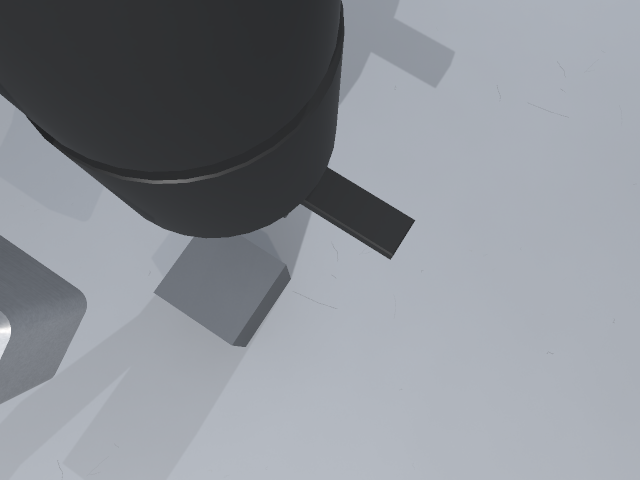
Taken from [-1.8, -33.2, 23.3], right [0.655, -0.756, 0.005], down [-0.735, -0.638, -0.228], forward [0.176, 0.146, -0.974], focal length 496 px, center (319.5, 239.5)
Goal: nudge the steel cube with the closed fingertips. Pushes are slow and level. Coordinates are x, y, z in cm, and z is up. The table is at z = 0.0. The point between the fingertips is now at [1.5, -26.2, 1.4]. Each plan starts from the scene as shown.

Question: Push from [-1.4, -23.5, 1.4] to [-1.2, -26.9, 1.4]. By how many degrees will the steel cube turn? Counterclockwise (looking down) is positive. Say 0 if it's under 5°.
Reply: -14

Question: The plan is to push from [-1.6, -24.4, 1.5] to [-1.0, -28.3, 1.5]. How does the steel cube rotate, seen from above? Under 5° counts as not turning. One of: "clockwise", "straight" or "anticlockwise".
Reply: clockwise
